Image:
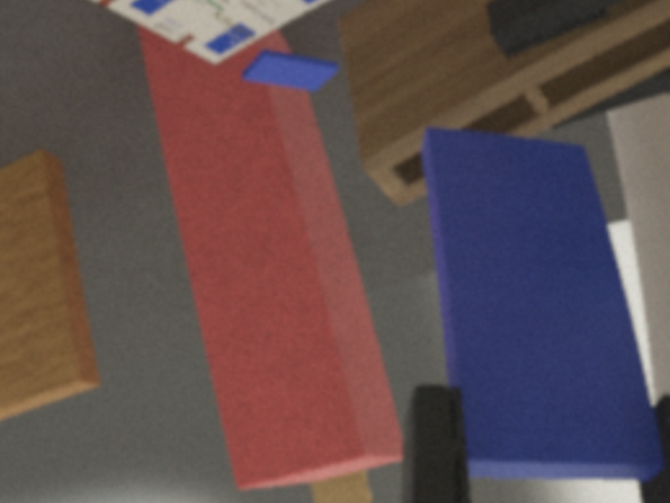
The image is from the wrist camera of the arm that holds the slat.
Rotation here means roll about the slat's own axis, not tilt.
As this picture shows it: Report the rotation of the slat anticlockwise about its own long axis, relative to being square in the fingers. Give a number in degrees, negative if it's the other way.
-2.5
